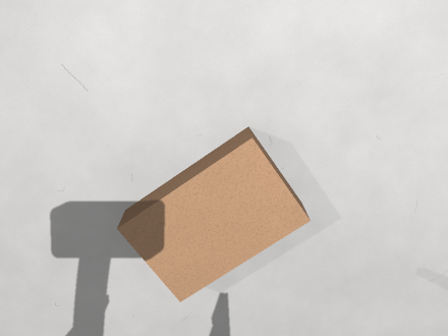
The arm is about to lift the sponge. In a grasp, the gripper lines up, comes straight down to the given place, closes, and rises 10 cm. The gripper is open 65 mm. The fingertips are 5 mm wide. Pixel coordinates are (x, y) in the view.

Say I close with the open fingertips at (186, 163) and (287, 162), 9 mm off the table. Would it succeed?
No.
